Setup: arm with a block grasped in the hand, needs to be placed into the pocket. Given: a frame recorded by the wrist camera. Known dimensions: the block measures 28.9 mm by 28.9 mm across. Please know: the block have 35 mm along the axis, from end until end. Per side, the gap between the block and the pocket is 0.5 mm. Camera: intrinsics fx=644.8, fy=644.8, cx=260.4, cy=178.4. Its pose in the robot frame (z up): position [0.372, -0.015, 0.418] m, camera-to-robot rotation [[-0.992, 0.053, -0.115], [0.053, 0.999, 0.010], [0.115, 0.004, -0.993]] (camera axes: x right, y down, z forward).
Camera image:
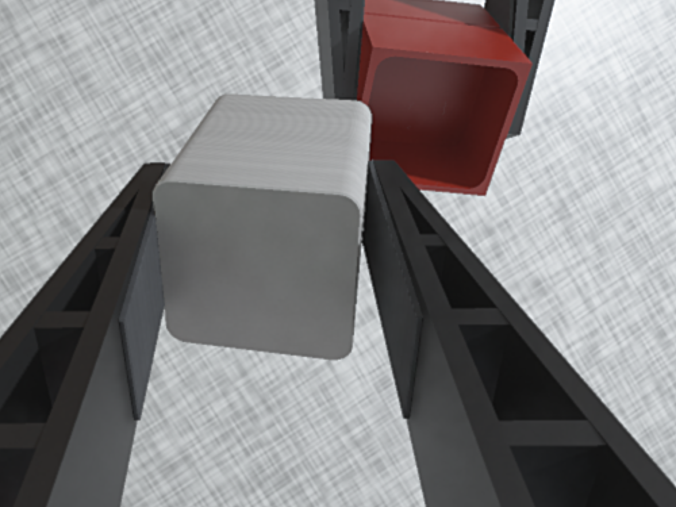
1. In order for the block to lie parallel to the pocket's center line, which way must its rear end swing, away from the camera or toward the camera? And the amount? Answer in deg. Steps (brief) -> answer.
Leading end at (290, 168)
30 mm back along its center line: (261, 257)
If it were straight, that would be at (294, 272)
The difference has a component of 20.5 px toward the camera
At about 5.26 px/mm, that's 20.5 / 5.26 = 3.9 mm
Its rear end leans asin(3.9 / 30) = 7° that way, so its leading end points away from the camera
=> 7° away
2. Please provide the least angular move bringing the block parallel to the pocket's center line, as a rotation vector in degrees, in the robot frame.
[-5, -8, 6]
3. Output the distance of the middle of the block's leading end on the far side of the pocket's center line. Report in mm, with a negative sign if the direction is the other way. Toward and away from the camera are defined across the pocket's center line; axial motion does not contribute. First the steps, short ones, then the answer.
Leading end at (290, 168), pocket at (433, 126)
Gap along the axis ≈ 19.5 mm
Pushed straight in, it lands at (288, 120)
Its miss has a component of 41.0 px toward the camera
Scale that way ≈ 4.07 px/mm
Offset = 41.0 / 4.07 = 10.1 mm
=> -10.1
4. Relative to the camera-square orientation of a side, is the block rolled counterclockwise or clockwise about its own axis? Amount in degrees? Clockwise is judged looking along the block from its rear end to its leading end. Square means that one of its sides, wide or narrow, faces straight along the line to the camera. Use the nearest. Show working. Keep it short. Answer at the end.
Across its leading end, its midline runs from (216, 163) to (367, 174)
Square to the camera, that would run from (218, 145) to (362, 192)
So it's rolled about 16° counterclockwise
=> 16° counterclockwise
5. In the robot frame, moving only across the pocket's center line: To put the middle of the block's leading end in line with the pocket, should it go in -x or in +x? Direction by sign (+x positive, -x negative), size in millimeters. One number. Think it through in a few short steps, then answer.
Move right ≈ 29.7 mm, along [-0.94, -0.18, 0.28]
Move away from the camera ≈ 10.1 mm, along [-0.30, 0.83, -0.47]
x: 29.7 × -0.94 + 10.1 × -0.3 = -30.9 mm
=> -30.9
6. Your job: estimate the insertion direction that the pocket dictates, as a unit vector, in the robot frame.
[-0.14, -0.53, -0.84]
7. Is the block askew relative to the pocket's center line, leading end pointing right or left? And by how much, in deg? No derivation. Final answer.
8° right
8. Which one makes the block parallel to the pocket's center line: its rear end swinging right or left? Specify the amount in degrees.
8° right
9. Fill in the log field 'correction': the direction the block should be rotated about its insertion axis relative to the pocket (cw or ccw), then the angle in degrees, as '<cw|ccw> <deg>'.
cw 7
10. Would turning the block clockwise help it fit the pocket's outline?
Yes.
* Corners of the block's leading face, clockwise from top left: (212, 92), (372, 101), (362, 239), (219, 226)
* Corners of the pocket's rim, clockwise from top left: (378, 54), (523, 69), (481, 190), (352, 178)
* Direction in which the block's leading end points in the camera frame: [0.18, -0.46, 0.87]
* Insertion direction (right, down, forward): [0.02, -0.54, 0.84]
